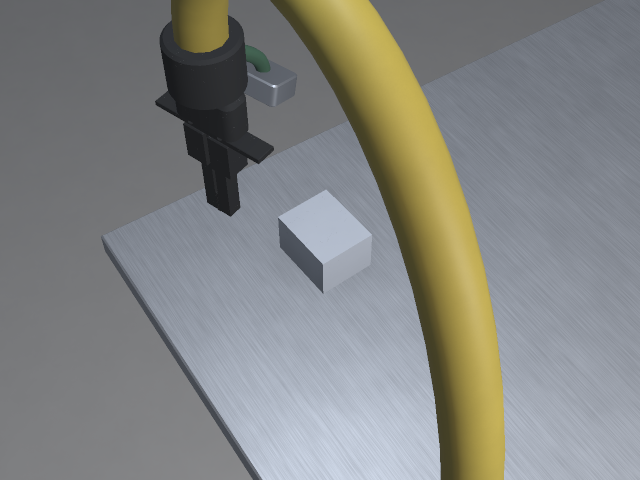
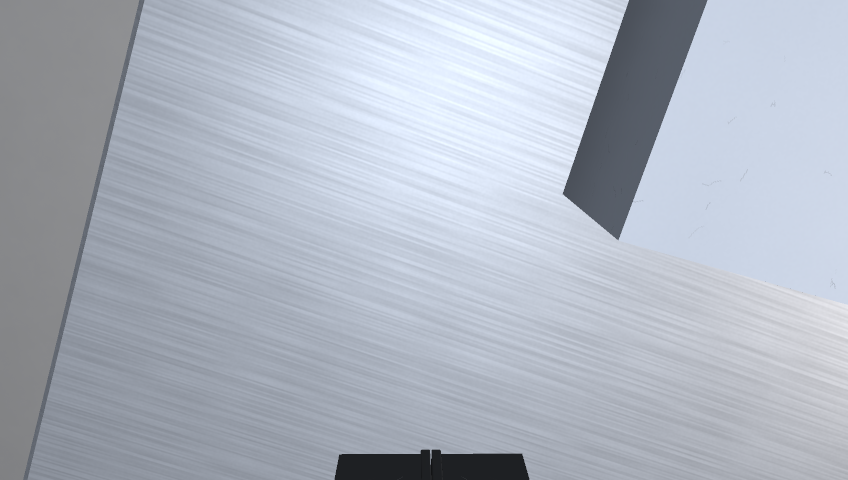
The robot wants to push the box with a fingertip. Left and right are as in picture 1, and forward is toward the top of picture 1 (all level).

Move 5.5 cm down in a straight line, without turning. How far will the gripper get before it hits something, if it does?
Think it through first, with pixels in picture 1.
Path of the gripper's tip: [223, 206] to [228, 241]
Height above the table: 7.4 cm to 1.9 cm
Nothing is in the way.
Answer: All the way
